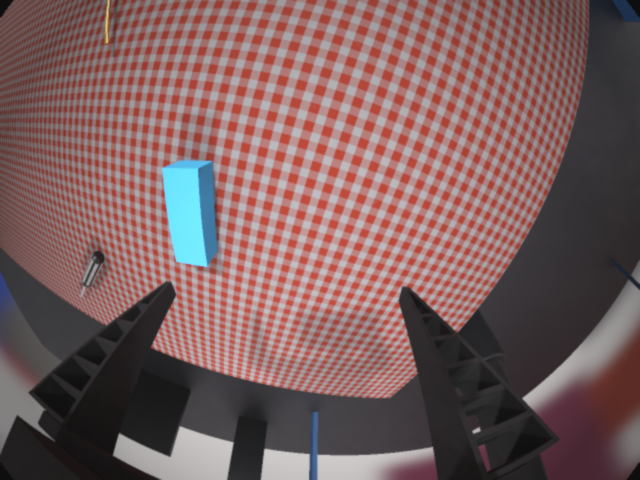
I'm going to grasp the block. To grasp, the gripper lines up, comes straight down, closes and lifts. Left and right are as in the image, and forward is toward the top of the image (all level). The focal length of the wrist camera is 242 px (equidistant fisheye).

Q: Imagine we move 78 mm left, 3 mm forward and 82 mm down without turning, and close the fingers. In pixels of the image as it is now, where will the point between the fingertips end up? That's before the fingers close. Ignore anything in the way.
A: (192, 210)

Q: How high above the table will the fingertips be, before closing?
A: 11 mm

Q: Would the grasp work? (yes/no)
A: yes
